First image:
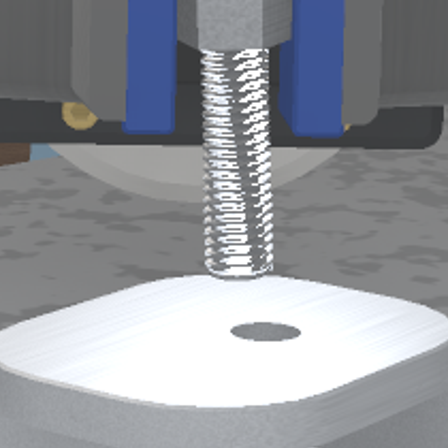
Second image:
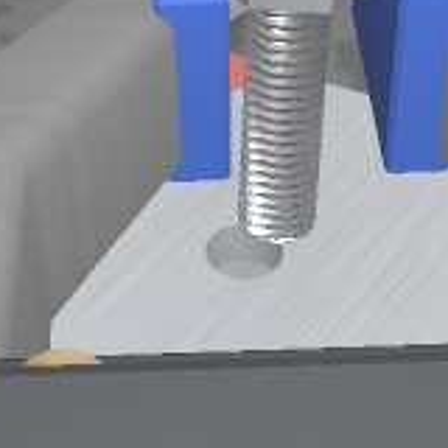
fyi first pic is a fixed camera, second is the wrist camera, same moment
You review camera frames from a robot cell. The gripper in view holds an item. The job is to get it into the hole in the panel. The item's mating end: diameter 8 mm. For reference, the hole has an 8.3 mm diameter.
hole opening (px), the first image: (265, 331)
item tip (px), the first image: (238, 270)
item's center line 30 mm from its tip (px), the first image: (234, 20)
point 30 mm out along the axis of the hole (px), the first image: (273, 78)
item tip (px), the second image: (276, 220)
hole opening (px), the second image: (244, 250)
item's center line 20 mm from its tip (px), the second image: (286, 54)
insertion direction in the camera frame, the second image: [0.06, 0.82, 0.57]
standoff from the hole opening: 6.7 mm
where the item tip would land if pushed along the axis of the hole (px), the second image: (275, 266)
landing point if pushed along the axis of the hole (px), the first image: (237, 326)
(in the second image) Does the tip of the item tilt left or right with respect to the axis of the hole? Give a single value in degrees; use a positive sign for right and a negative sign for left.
-2.4
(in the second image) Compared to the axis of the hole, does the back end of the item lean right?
yes
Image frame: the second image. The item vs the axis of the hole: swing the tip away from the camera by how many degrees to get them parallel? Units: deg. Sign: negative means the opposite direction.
4.6
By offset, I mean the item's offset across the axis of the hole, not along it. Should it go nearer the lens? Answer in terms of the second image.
No
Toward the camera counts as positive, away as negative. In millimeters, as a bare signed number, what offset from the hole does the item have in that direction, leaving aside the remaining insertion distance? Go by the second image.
2.2
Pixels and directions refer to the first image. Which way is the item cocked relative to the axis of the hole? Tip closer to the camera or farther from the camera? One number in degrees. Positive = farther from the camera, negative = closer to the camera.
4.6
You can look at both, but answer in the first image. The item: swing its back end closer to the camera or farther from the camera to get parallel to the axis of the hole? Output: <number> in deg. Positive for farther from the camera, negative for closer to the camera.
4.6
